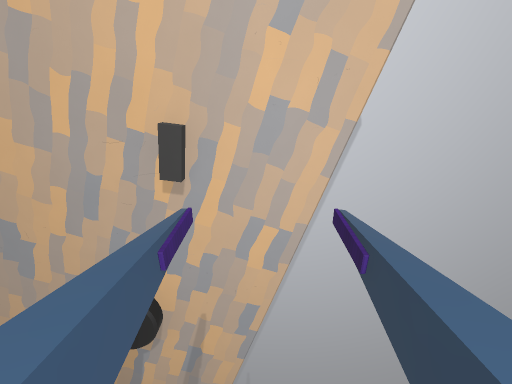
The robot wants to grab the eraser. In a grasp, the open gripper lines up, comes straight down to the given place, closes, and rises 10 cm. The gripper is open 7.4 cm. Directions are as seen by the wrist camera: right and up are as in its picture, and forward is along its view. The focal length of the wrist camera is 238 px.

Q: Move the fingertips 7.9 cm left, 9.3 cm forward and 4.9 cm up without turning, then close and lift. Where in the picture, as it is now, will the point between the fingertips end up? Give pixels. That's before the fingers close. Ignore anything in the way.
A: [173, 151]

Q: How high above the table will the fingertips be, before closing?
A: 0.5 cm

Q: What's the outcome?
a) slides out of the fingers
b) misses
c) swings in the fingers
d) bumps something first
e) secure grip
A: e

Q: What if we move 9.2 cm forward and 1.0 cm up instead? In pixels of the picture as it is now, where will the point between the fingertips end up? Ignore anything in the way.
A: [259, 194]

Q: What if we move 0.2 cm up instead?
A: [262, 211]

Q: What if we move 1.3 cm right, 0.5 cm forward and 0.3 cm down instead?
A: [285, 220]

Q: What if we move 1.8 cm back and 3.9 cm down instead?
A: [263, 305]

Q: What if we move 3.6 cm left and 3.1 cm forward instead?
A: [206, 210]

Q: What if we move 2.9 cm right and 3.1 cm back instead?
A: [338, 222]

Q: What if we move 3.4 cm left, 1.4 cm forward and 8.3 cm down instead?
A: [204, 353]

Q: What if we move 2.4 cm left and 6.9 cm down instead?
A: [217, 346]
